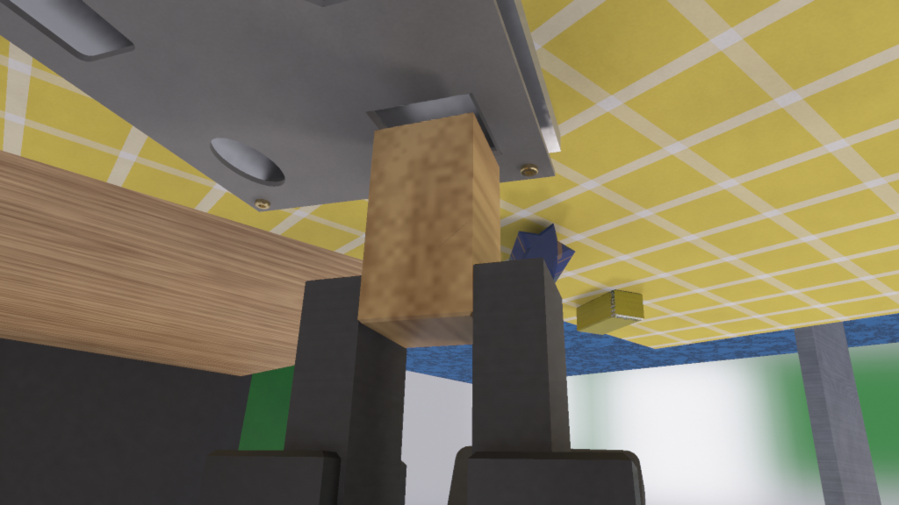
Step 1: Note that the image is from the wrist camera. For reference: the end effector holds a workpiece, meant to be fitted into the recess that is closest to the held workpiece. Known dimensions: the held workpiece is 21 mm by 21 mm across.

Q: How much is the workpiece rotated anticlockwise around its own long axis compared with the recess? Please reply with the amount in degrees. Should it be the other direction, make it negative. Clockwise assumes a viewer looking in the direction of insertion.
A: -1.1
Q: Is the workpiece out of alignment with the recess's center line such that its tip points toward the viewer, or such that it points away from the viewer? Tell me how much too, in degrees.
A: 0.8° away
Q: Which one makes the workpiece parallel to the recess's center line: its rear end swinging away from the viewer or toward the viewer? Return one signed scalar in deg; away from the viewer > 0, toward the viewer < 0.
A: 0.8
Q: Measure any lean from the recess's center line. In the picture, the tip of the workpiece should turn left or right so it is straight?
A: right
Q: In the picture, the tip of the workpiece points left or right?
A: left
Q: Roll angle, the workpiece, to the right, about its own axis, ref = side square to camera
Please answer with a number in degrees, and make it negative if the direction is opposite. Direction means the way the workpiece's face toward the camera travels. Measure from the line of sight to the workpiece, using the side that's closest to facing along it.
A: -20.5
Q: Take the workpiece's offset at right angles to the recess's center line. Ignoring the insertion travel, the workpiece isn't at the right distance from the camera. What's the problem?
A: It's too close to the camera.
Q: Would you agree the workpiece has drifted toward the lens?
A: Yes
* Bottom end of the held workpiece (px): (440, 147)
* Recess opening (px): (437, 134)
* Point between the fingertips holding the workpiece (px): (437, 289)
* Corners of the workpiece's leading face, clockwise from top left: (378, 129), (471, 112), (496, 164), (414, 177)
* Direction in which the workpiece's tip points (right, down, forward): [0.02, -0.92, 0.38]
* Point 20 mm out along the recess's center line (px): (431, 213)
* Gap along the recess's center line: 6.9 mm
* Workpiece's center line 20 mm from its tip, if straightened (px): (433, 232)
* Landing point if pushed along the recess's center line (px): (442, 120)
